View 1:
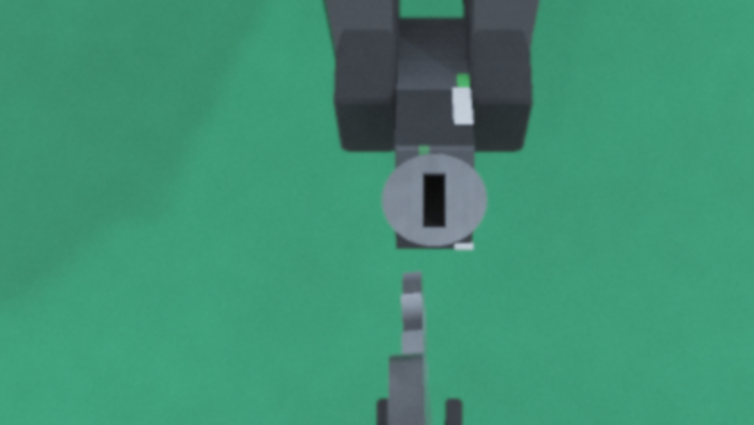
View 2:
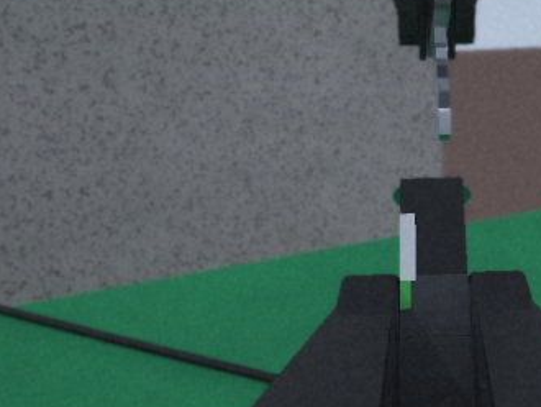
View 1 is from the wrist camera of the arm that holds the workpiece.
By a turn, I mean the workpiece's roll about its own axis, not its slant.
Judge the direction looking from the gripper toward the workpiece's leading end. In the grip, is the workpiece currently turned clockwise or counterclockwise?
counterclockwise
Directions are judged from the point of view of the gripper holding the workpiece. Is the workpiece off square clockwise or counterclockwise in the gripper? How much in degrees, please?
5 deg counterclockwise
